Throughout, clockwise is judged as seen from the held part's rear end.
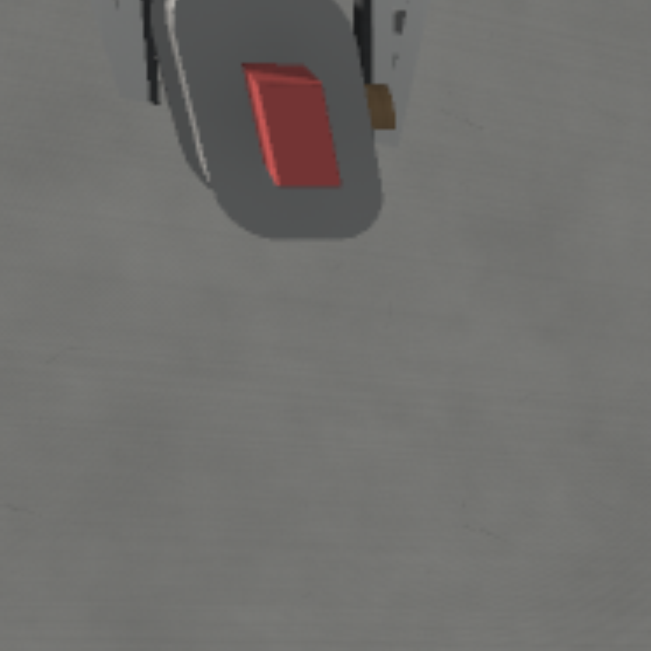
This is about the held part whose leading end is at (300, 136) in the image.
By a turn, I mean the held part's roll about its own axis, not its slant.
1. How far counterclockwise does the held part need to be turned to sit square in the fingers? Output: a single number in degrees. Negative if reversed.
9
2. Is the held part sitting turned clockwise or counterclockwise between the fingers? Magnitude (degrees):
9° clockwise
